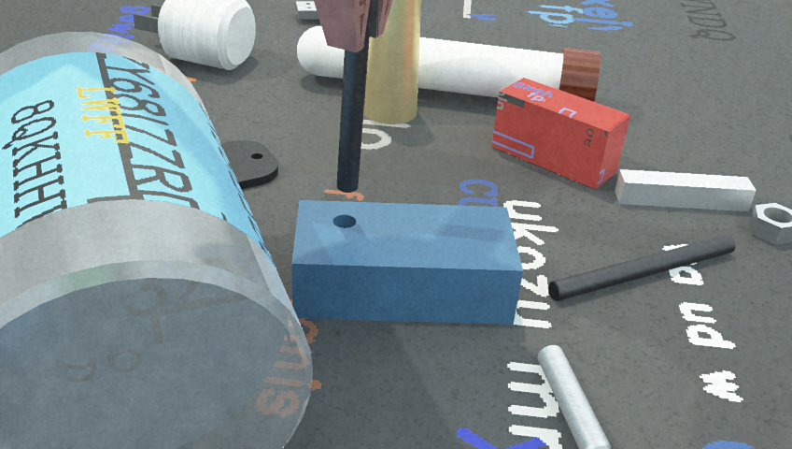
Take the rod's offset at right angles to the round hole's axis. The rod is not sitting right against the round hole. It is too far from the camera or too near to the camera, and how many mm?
Too far from the camera, by 0.8 mm.
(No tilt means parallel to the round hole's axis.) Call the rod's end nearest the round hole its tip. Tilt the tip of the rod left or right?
Right
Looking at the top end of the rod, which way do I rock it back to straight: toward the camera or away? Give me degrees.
Away from the camera, 4°
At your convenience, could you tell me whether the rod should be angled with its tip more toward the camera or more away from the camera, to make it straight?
Toward
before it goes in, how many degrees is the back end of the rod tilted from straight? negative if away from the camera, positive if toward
+4°
